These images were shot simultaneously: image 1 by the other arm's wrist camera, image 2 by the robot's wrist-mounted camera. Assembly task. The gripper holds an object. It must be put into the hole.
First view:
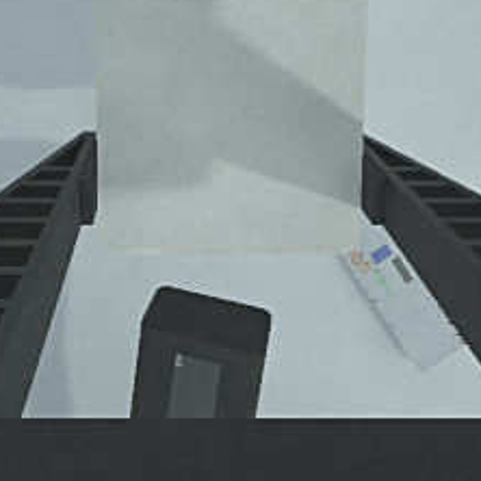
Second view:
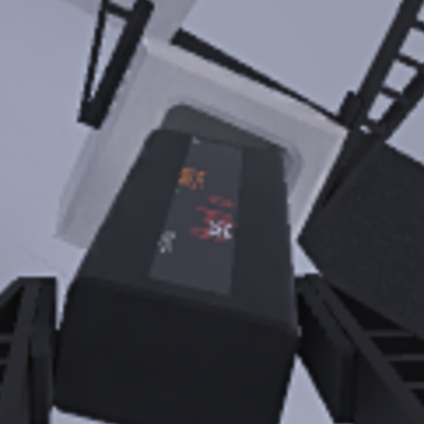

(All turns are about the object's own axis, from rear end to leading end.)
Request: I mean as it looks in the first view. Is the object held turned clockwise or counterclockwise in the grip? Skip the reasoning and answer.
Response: counterclockwise
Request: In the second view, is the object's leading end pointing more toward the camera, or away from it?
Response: away
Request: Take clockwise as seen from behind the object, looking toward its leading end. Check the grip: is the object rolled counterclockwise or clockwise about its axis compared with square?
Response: clockwise
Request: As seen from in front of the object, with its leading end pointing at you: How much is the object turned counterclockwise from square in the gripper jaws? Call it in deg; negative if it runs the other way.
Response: +11
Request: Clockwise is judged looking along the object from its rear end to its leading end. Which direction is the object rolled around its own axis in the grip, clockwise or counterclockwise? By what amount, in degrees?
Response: clockwise, 11°
